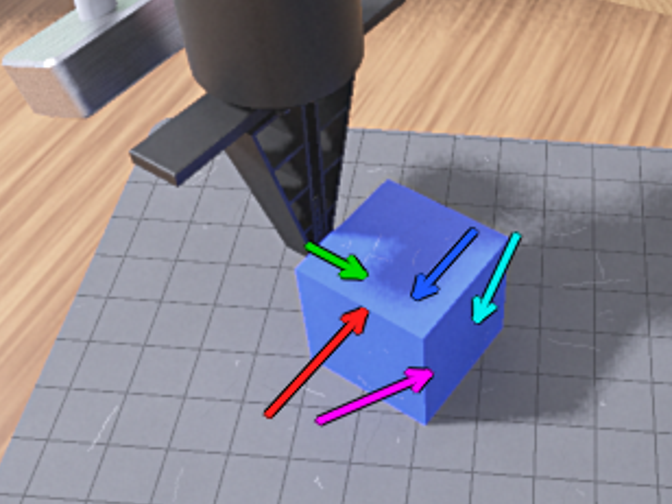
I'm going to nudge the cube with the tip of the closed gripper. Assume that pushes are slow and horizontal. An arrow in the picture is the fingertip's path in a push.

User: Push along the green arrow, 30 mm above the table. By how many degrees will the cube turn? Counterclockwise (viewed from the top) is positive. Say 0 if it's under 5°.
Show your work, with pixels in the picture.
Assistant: The push goes from (308, 246) to (362, 274).
In the picture, it goes mostly right.
The center of mass is at (406, 300).
The push's line passes through the center of mass.
Pushing right, through the center of mass, slides it with almost no turn.
Answer: 0
